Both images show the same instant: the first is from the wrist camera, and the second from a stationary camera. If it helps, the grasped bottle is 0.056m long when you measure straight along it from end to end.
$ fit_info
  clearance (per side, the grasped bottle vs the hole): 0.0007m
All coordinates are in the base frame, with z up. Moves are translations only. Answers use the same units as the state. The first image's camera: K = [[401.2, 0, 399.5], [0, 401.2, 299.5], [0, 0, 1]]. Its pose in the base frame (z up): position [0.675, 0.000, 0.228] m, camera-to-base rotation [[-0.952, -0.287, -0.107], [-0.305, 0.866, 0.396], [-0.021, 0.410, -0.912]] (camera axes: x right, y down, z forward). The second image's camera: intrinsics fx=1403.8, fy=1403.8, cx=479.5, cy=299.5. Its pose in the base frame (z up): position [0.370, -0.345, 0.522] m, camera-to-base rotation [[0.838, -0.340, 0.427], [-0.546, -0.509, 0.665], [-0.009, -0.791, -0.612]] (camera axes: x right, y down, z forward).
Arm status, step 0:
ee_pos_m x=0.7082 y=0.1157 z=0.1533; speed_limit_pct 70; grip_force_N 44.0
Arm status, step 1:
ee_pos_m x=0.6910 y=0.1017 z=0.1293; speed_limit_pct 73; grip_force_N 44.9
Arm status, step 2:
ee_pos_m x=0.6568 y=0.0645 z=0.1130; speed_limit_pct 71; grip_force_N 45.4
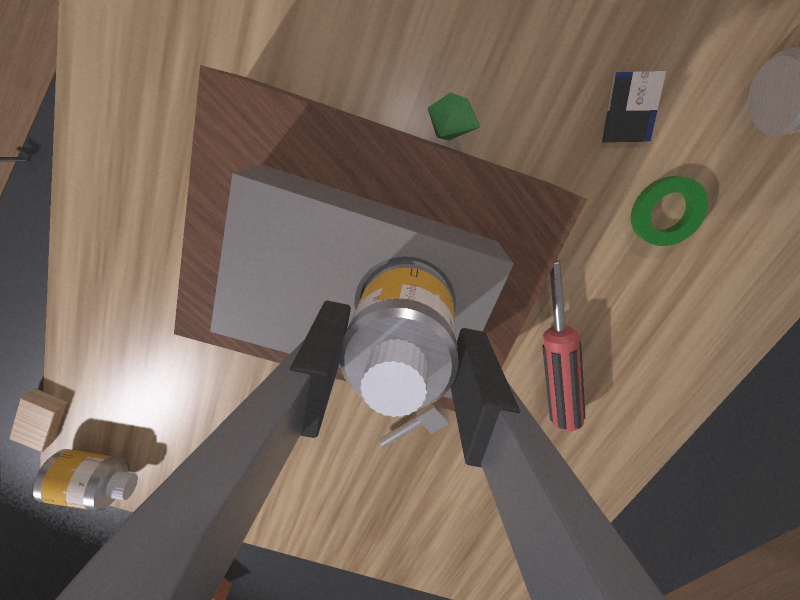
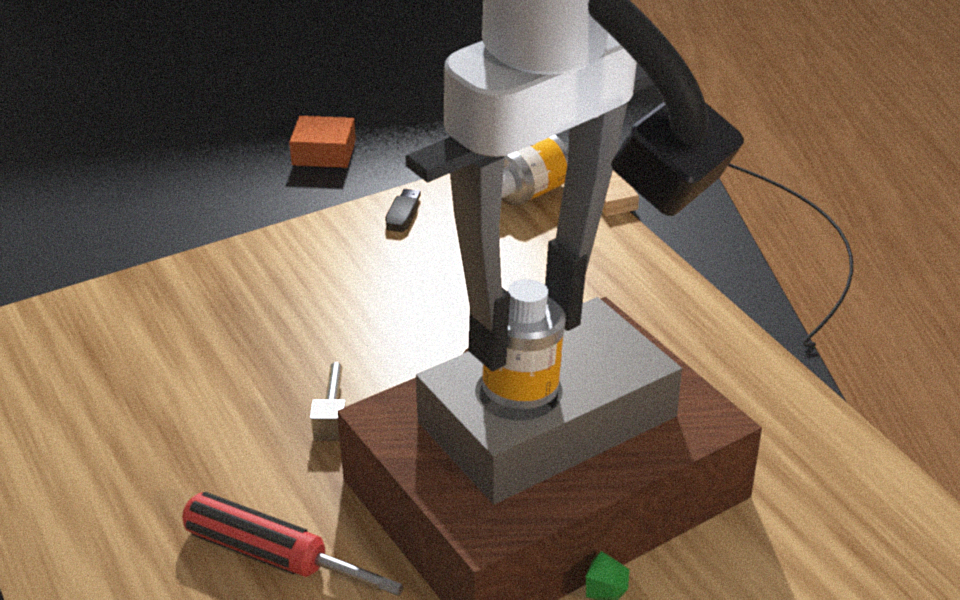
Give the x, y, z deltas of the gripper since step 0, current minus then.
x=-0.0514 y=-0.0512 z=-0.0403
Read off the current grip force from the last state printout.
45.4 N
